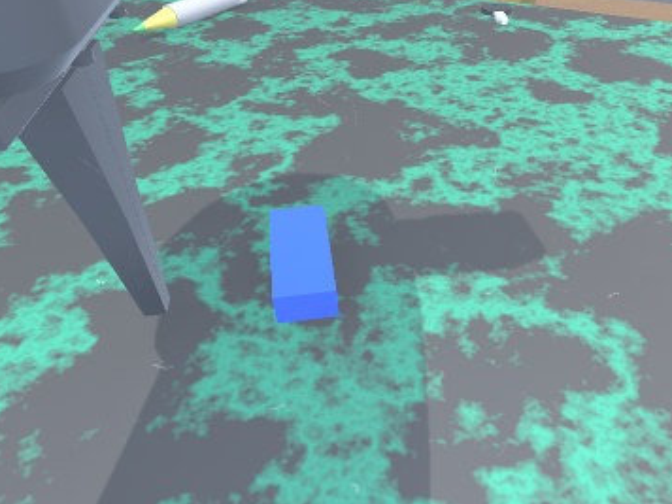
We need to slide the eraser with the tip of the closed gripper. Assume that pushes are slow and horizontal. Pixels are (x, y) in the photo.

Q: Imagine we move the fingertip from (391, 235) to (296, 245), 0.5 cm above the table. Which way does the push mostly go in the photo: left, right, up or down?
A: left

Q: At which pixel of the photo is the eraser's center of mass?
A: (302, 259)

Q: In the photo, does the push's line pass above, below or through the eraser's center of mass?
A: Above it

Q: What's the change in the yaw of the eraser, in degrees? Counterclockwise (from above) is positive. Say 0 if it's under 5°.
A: 27
